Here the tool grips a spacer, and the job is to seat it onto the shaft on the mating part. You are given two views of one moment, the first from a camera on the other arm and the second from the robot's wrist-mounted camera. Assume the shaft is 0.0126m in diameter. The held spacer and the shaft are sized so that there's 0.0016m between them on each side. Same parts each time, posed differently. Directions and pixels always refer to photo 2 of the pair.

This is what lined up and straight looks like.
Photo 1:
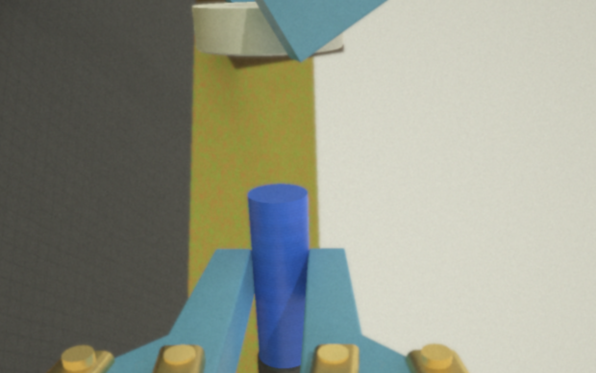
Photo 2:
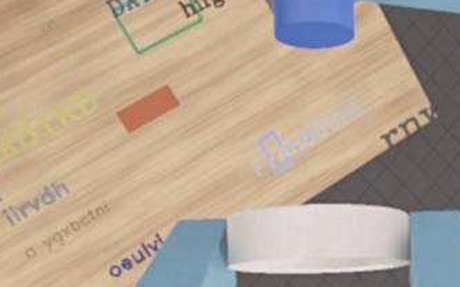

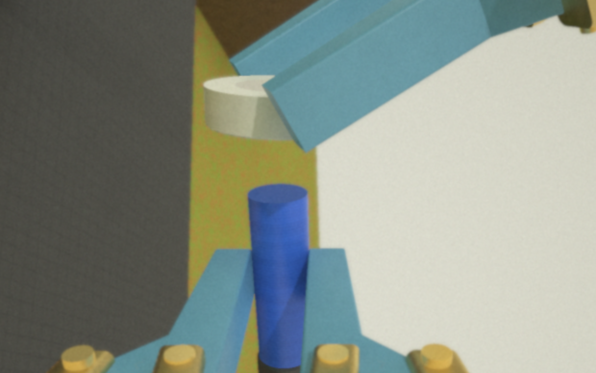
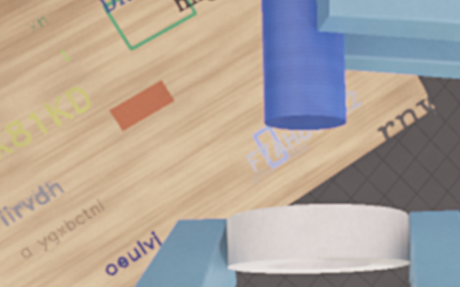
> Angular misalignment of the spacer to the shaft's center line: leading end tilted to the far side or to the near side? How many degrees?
3 degrees to the far side
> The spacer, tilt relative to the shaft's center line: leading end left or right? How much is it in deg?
0 degrees
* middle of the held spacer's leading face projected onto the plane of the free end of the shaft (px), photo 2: (316, 122)
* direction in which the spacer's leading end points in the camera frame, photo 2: [-0.03, -0.99, 0.10]

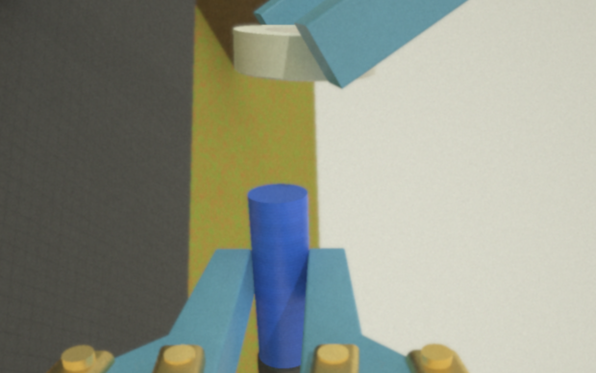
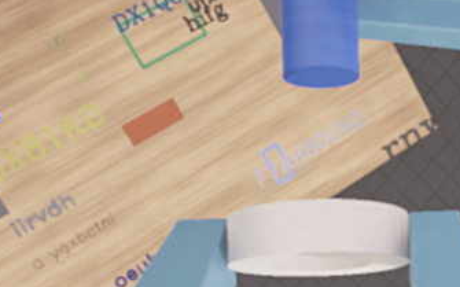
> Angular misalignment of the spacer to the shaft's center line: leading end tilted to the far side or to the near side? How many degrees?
3 degrees to the far side
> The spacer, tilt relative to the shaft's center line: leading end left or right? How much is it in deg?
0 degrees
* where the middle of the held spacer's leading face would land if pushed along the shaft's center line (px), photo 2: (315, 64)
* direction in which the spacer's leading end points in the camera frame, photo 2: [-0.04, -0.99, 0.15]

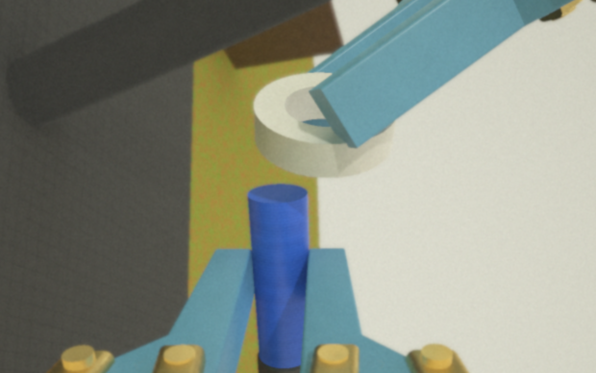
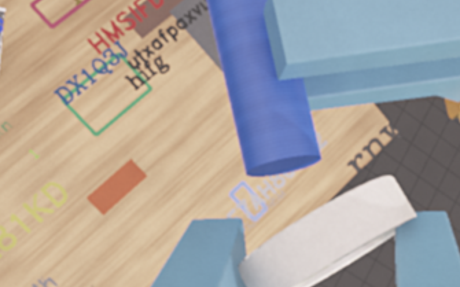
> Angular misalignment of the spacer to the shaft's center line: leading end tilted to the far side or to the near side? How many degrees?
0 degrees
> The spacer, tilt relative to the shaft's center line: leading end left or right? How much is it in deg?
18 degrees left
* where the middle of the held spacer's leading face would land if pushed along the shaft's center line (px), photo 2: (298, 150)
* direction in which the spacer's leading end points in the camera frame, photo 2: [-0.52, -0.85, 0.04]
